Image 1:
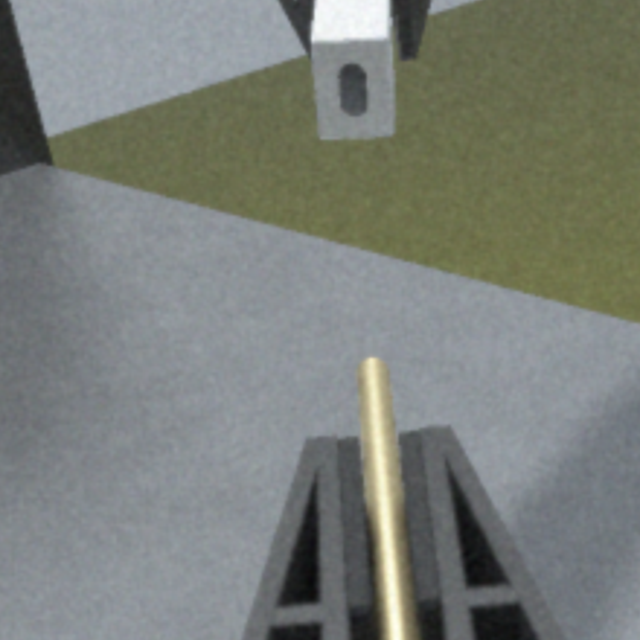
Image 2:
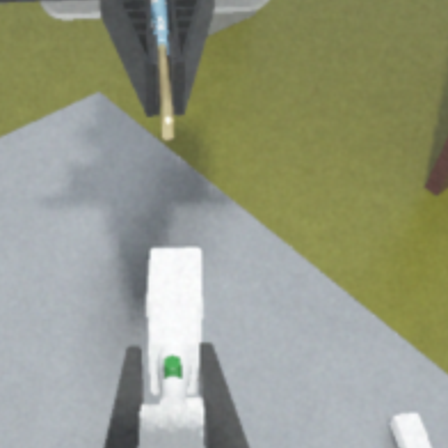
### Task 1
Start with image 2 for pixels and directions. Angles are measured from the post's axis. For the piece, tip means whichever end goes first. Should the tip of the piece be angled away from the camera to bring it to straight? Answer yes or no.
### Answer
no
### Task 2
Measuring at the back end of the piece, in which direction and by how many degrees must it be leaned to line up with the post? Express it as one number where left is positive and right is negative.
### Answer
-4°
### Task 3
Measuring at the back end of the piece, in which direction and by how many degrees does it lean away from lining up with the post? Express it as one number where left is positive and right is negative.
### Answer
+4°
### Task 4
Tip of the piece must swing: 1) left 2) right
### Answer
1
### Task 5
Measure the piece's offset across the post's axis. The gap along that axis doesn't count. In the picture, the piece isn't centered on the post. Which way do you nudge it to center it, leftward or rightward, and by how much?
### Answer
Rightward, 0.7 mm
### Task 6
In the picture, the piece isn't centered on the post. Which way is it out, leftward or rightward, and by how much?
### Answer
Leftward, 0.7 mm
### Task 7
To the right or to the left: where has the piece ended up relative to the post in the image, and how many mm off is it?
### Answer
To the left, 0.7 mm
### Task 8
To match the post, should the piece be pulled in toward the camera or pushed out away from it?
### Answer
Pushed out
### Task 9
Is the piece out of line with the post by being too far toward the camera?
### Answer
Yes
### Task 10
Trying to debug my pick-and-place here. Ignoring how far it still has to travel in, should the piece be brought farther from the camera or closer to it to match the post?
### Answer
Farther
